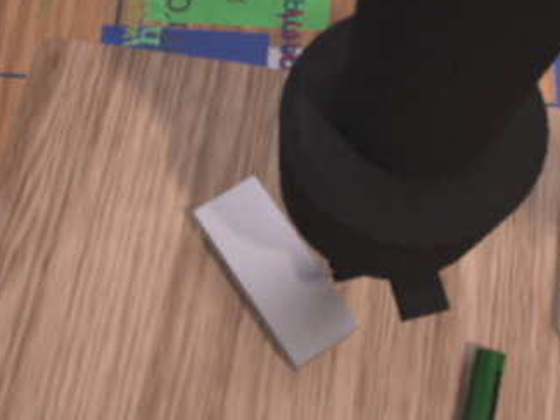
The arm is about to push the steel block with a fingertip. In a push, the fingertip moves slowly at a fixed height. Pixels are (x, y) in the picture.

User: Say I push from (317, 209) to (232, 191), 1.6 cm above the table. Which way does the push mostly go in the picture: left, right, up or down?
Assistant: left

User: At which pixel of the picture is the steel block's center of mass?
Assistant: (275, 275)

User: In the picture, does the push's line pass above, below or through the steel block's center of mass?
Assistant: Above it

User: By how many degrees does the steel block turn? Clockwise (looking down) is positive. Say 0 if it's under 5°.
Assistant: -17
